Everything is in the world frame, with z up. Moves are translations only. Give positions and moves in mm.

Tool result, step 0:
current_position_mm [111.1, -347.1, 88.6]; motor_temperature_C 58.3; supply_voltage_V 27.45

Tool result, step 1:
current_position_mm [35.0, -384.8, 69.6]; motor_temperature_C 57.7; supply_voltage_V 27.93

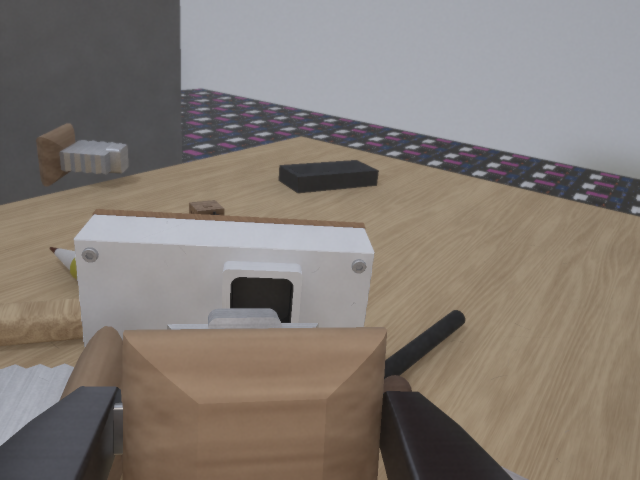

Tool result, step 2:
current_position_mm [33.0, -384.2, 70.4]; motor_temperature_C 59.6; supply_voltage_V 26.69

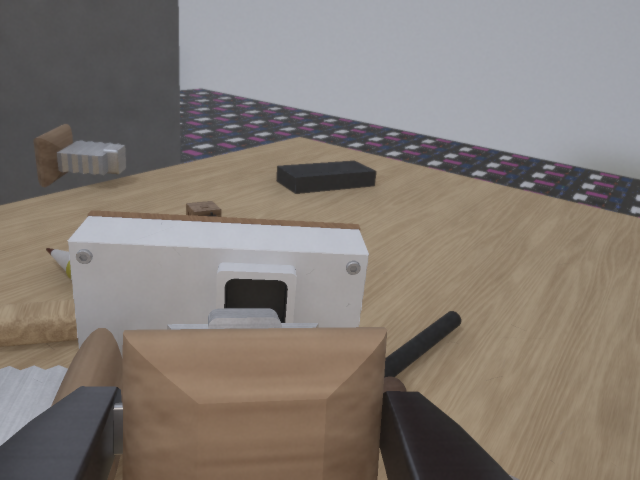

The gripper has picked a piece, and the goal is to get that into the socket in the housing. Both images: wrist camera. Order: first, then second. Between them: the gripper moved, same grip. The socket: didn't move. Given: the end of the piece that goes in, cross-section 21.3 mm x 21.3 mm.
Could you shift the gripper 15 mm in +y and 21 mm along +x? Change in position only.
[21.0, 15.0, 0.0]
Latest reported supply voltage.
26.69 V
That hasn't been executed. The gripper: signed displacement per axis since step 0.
[-78.1, -37.1, -18.2]
